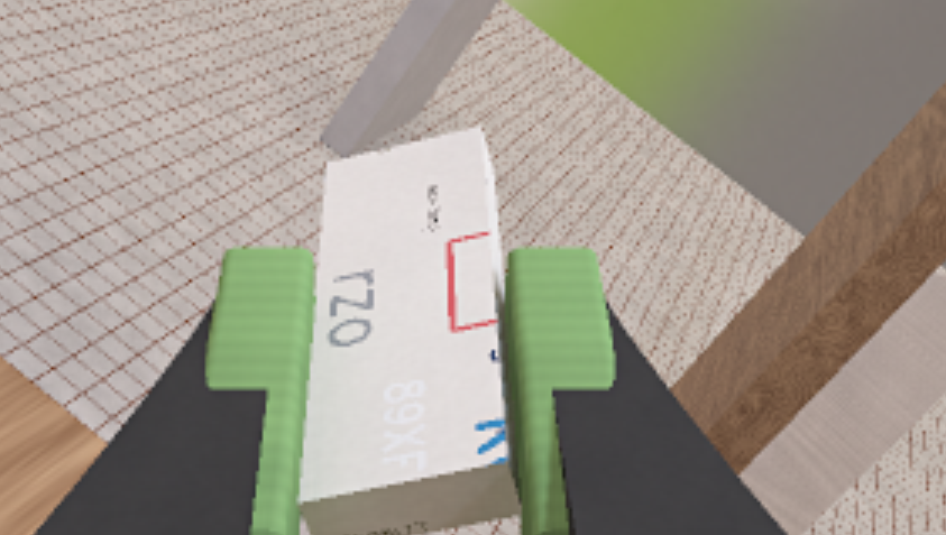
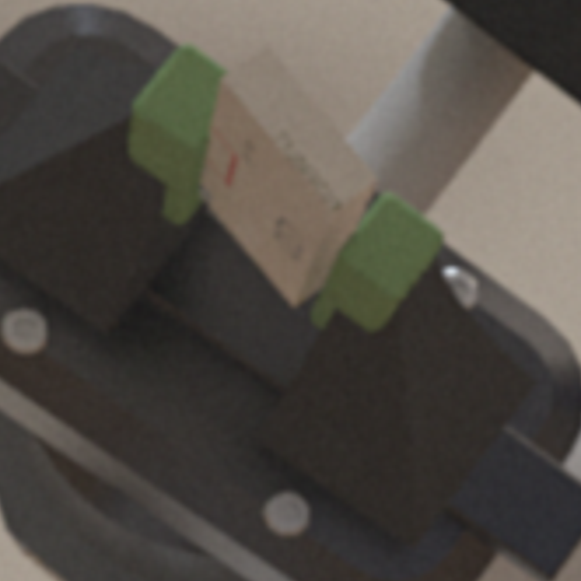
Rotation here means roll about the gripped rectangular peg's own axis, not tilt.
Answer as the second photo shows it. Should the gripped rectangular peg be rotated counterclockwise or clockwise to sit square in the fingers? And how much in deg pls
Counterclockwise, 15 degrees
